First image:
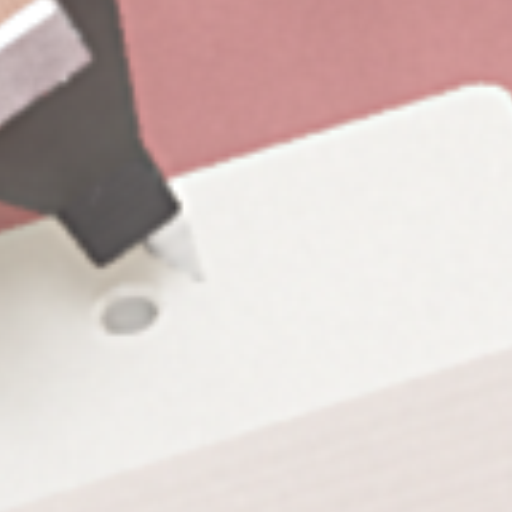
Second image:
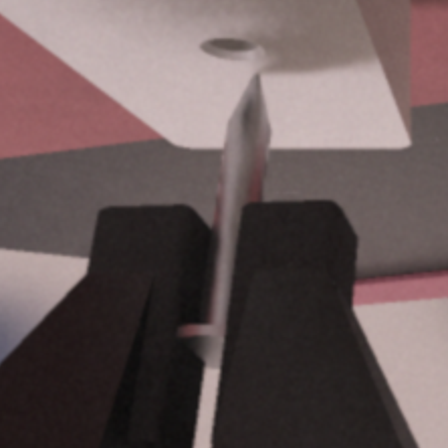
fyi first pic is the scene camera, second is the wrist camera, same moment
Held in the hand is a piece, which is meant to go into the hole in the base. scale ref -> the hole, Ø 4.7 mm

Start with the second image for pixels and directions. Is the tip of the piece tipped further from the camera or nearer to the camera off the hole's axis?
Further

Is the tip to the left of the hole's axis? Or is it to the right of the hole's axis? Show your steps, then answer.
Tip at (256,75), hole at (233,49)
Gap along the axis ≈ 0.2 mm
Pushed straight in, it lands at (256,72)
Its miss has a component of 23.6 px to the right
Scale that way ≈ 10.54 px/mm
Offset = 23.6 / 10.54 = 2.2 mm
Answer: Right

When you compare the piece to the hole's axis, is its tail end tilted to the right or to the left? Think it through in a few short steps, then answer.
Tip at (256,75)
30 mm back along its center line: (220,346)
If it were straight, that would be at (255,364)
The difference has a component of 34.6 px to the left
At about 10.85 px/mm, that's 34.6 / 10.85 = 3.2 mm
Its tail end leans asin(3.2 / 30) = 6° that way, so its tip points to the right
Answer: Left

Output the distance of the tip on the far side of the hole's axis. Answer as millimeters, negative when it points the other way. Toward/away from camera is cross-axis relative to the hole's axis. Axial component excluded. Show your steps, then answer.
The second image: tip at (256,75), hole at (233,49)
The first image: tip at (201,279), hole at (127,309)
Let g be the gap along the axis, d the offset away from the second image's camera, and s the offset to the right in the second image
s ≈ 2.2 mm
In the second image it looks 2.3 mm out along the axis: 0.94 g + 0.33 d = 2.3
In the first image it looks 6.5 mm across the axis (right is positive): 0.98 d + 0.18 s = 6.5
Solving: g = 0.3 mm, d = 6.2 mm
Answer: +6.2
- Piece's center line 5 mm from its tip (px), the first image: (174,244)
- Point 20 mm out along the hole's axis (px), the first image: (81,130)
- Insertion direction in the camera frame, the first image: [0.12, 0.70, 0.70]
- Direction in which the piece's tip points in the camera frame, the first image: [0.39, 0.56, 0.73]
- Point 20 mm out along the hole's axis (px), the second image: (231,255)
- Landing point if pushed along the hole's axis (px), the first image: (201,281)
